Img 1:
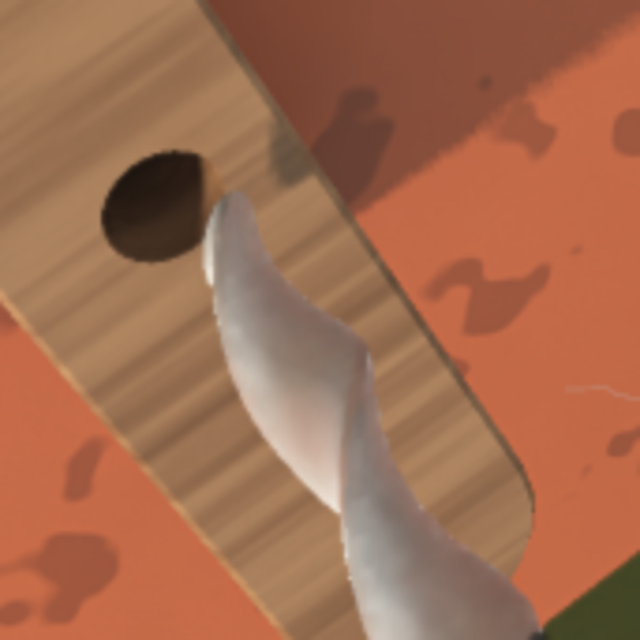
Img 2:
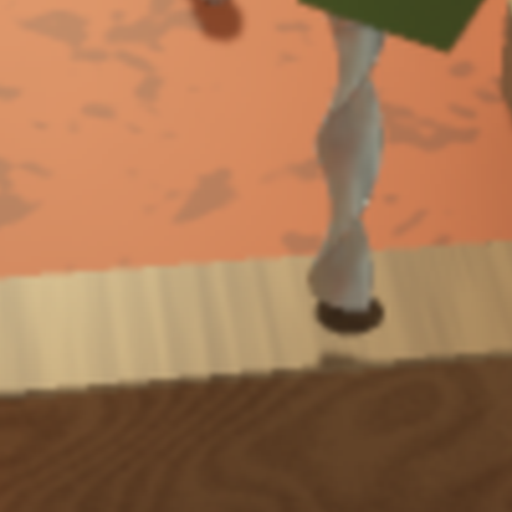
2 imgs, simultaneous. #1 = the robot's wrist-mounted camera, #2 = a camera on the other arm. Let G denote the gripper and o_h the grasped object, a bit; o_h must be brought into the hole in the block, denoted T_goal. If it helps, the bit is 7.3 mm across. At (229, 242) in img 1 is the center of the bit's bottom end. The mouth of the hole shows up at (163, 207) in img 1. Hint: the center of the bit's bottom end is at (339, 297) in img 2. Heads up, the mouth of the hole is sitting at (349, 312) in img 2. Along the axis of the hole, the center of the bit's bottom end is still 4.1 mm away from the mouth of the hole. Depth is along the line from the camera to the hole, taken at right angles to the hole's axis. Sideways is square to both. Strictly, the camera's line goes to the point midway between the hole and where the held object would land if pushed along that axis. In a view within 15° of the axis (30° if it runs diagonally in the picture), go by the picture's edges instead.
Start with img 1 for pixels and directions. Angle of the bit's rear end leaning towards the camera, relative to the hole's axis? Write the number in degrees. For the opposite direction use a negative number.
+2
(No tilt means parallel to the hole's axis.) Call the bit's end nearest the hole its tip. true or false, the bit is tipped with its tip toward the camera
false
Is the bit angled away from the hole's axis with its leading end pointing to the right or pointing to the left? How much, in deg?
1° right
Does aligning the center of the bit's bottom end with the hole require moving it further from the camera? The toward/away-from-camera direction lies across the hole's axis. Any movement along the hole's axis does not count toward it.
no
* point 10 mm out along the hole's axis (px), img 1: (224, 310)
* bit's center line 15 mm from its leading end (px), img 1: (327, 412)
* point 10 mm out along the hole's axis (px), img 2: (351, 243)
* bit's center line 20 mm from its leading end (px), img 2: (348, 150)
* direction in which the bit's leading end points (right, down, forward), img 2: [-0.08, 0.80, 0.60]
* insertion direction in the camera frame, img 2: [-0.06, 0.78, 0.62]
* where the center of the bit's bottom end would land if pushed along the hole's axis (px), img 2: (338, 325)
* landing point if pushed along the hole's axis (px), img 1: (205, 202)
